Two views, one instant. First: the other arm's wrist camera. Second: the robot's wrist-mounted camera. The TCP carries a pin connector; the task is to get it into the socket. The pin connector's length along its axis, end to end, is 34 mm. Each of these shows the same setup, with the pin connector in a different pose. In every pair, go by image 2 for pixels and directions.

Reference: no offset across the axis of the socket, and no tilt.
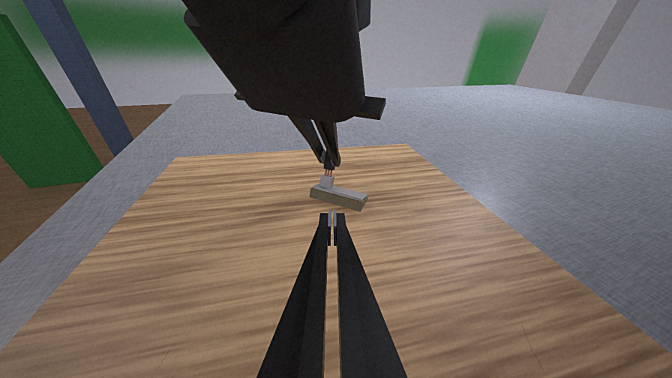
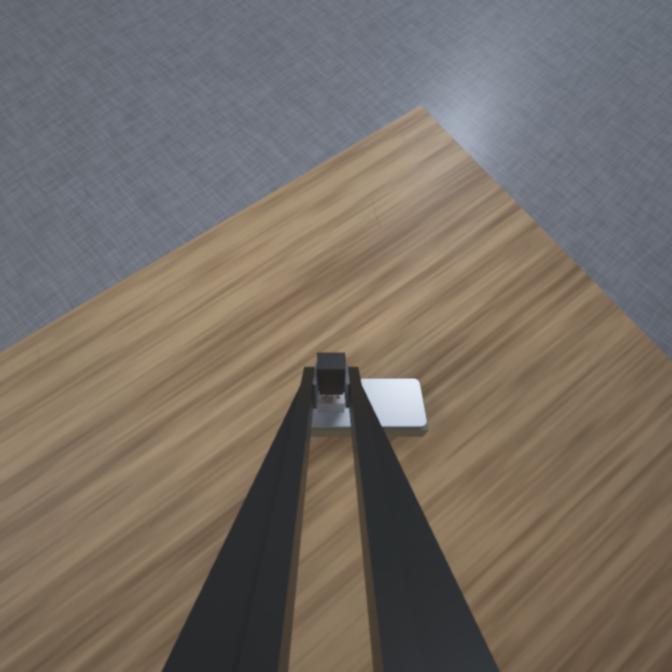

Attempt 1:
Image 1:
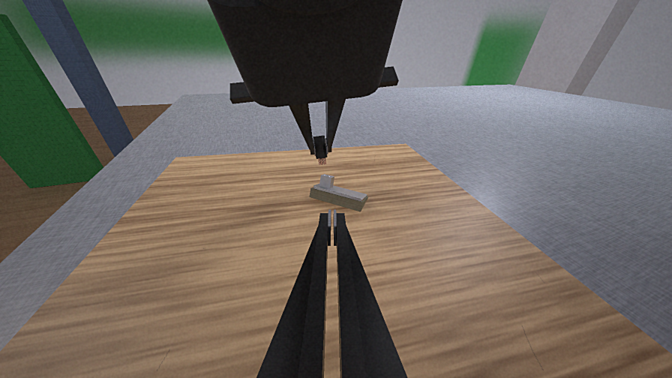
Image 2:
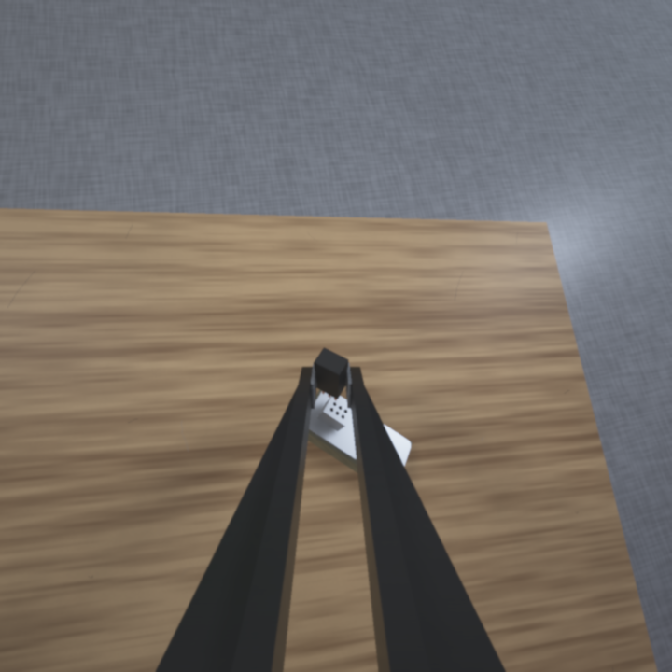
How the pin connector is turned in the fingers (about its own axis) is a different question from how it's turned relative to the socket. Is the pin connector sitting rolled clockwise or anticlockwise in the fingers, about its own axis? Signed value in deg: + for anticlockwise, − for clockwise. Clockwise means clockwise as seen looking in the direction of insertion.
-30
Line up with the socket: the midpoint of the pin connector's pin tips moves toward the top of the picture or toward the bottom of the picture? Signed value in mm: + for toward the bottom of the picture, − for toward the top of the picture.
5
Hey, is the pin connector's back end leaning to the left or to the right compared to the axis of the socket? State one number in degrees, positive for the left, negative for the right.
17
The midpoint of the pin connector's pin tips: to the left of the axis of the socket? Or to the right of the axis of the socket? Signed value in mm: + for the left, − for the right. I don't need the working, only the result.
8
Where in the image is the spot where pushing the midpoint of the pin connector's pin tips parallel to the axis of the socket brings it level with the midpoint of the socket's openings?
(324, 400)
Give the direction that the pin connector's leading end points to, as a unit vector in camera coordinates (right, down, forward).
[-0.02, 0.55, 0.84]
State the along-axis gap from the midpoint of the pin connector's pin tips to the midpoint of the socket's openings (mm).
12 mm

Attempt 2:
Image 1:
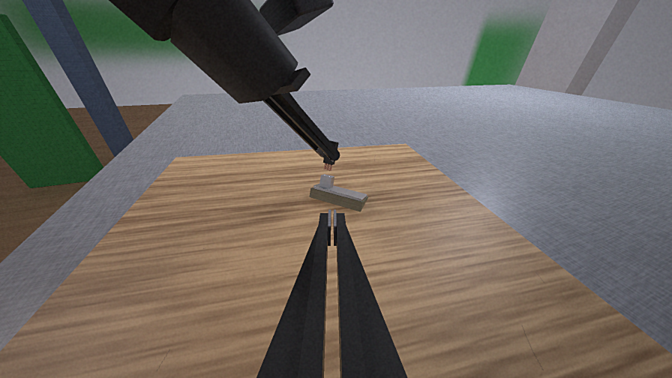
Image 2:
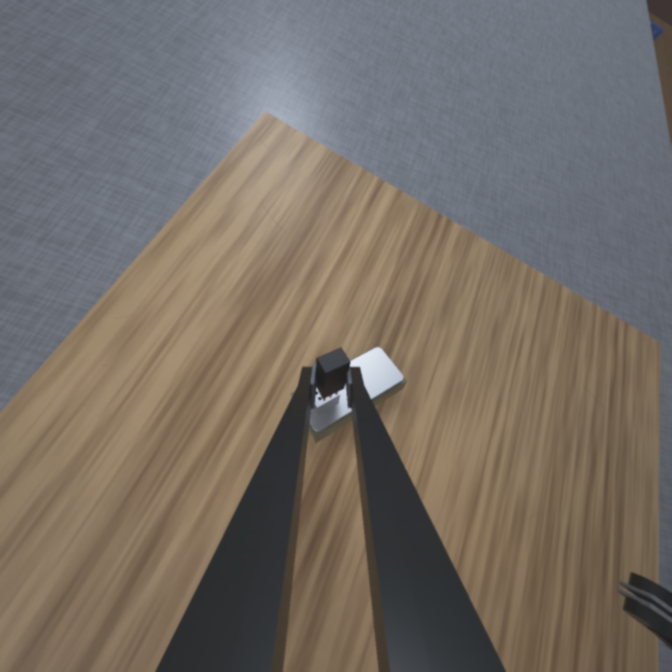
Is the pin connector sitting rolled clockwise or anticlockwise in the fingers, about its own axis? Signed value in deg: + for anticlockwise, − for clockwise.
28
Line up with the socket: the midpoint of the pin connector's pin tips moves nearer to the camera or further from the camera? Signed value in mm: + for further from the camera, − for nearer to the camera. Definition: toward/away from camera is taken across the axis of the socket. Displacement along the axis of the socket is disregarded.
4
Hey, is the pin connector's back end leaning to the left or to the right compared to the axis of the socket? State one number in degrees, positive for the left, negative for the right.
-2
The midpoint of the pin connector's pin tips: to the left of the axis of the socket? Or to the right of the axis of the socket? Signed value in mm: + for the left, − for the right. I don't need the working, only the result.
-2
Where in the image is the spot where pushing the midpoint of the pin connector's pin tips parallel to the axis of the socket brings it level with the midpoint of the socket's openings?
(328, 399)
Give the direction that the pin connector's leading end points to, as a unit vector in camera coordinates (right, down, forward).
[-0.08, 0.57, 0.82]
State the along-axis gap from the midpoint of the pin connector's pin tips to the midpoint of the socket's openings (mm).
8 mm

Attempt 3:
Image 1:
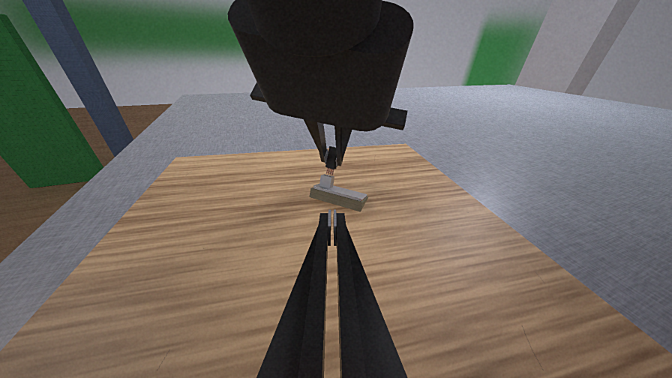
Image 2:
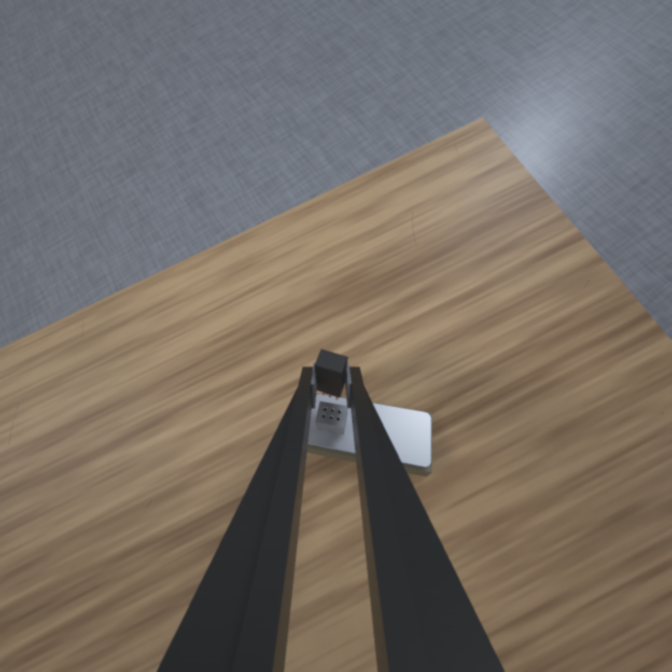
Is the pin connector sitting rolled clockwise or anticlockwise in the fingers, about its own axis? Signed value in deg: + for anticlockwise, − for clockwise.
-19
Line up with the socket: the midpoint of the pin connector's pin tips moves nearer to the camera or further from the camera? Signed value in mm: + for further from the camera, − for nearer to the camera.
-10
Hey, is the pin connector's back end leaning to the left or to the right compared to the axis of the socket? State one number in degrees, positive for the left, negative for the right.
-2
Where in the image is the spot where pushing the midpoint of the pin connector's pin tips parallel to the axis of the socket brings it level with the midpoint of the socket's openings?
(331, 393)
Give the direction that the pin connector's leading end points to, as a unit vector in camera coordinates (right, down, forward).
[-0.02, 0.55, 0.84]
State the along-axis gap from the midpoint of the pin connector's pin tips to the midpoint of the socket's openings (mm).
0 mm

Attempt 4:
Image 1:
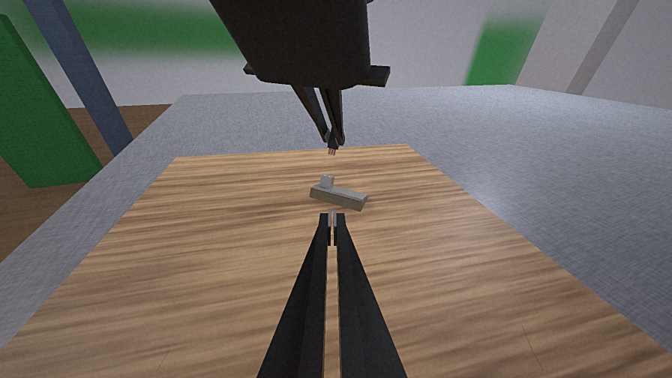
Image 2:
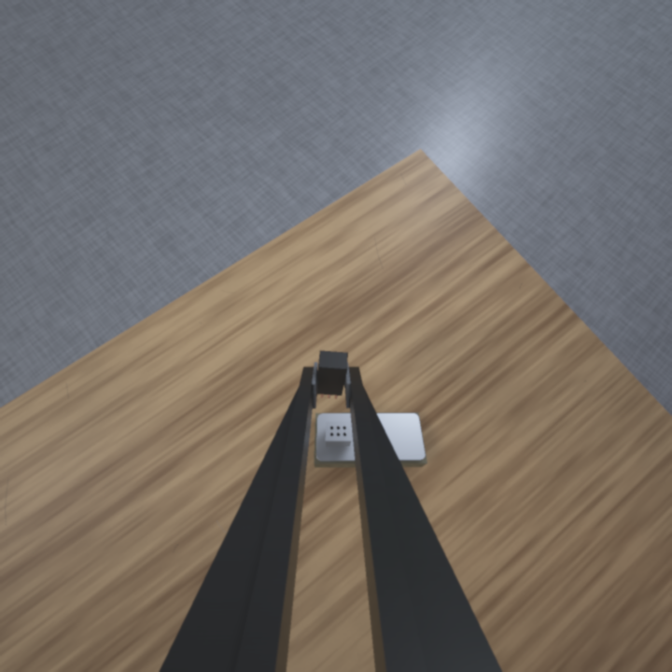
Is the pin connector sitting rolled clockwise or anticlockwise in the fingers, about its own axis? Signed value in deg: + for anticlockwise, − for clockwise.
-3
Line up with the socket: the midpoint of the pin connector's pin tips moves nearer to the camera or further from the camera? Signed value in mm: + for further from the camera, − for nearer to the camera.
-12
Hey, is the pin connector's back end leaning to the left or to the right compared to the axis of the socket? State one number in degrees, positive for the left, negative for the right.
-3
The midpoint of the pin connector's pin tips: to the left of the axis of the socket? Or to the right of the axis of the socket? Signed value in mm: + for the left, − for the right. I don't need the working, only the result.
5
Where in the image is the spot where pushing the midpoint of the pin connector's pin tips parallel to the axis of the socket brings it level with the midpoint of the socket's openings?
(329, 409)
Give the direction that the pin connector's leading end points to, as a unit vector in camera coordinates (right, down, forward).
[-0.07, 0.57, 0.82]
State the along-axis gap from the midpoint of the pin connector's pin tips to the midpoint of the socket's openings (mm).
24 mm
